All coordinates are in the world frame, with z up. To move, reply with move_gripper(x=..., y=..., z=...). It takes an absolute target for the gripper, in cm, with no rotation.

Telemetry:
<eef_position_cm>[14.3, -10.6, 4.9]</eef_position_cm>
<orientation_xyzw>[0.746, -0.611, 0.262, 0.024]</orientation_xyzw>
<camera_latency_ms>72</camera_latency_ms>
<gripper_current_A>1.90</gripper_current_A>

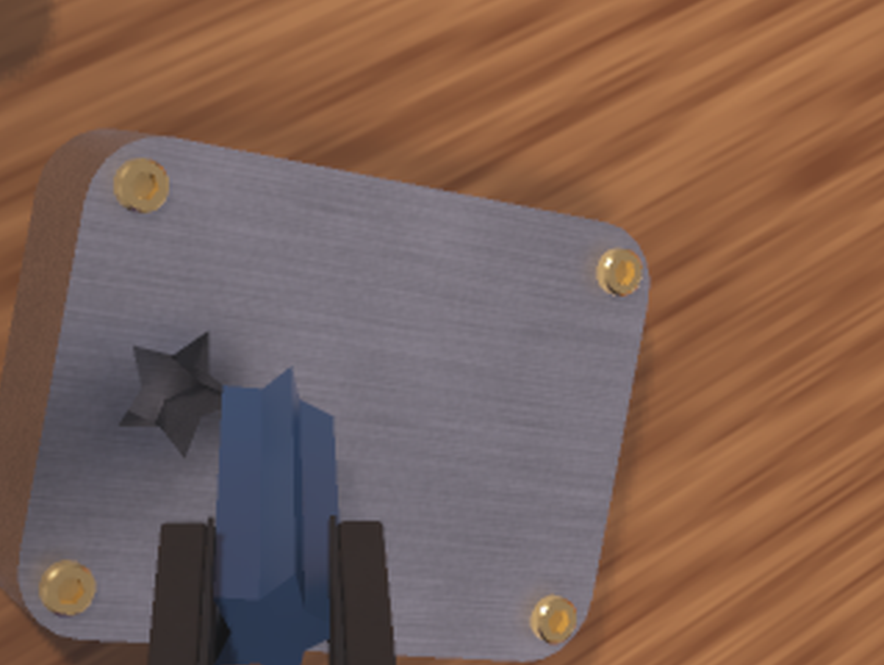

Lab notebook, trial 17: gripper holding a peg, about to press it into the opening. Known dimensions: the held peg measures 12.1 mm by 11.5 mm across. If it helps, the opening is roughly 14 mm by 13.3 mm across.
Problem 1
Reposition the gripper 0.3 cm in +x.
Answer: move_gripper(x=14.6, y=-10.6, z=4.9)
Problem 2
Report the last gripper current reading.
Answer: 1.90 A
